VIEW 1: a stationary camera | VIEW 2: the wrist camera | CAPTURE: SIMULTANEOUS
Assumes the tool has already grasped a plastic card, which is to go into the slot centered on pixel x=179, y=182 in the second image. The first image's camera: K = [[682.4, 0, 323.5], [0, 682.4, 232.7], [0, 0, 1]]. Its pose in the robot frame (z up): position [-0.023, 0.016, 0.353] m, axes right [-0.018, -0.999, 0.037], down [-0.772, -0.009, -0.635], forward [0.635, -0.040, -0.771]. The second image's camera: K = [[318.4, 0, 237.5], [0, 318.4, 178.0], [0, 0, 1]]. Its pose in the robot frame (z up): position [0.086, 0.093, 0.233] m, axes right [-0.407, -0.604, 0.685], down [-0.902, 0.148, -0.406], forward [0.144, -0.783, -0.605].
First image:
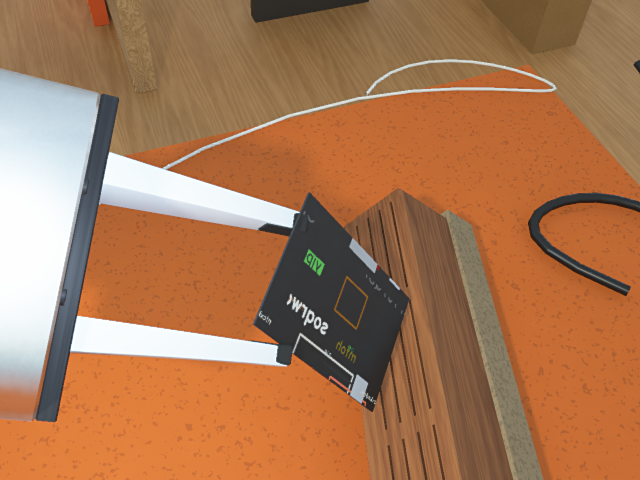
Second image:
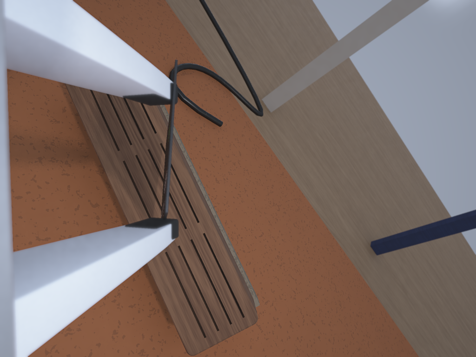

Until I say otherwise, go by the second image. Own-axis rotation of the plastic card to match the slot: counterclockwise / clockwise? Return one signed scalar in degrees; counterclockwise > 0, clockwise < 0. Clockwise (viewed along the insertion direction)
28

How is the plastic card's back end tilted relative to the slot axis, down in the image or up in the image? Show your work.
Tip at [163, 187]
50 mm back along its center line: [167, 162]
If it were straight, that would be at [138, 177]
The difference has a component of 15.5 px up in the image
At about 2.3 px/mm, that's 15.5 / 2.3 = 6.7 mm
Its back end leans asin(6.7 / 50) = 8° that way, so its tip points down in the image
Answer: up

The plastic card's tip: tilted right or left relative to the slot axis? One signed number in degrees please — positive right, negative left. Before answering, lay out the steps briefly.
Tip at [163, 187]
50 mm back along its center line: [167, 162]
If it were straight, that would be at [138, 177]
The difference has a component of 27.3 px right
At about 2.34 px/mm, that's 27.3 / 2.34 = 11.7 mm
Its back end leans asin(11.7 / 50) = 14° that way, so its tip points left
Answer: -14

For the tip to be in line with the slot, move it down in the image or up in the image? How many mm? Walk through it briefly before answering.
Tip at [163, 187], slot at [179, 182]
Gap along the axis ≈ 9.1 mm
Pushed straight in, it lands at [166, 189]
Its miss has a component of 6.6 px down in the image
Scale that way ≈ 1.63 px/mm
Offset = 6.6 / 1.63 = 4.0 mm
Answer: 4.0 mm up
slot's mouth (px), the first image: [419, 350]
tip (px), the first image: [391, 353]
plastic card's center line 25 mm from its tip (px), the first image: [364, 329]
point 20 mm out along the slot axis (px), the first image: [388, 337]
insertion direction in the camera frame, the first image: [0.72, 0.39, 0.57]
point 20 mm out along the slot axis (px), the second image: [173, 178]
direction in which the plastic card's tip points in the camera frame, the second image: [-0.25, 0.24, 0.94]
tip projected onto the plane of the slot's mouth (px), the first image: [404, 359]

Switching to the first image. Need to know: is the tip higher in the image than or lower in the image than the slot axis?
lower

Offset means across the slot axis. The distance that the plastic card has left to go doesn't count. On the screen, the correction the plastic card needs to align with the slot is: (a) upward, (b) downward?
(a) upward

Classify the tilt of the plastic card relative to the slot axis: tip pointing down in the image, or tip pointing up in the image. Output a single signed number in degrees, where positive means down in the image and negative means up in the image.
11

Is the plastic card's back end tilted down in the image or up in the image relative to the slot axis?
up
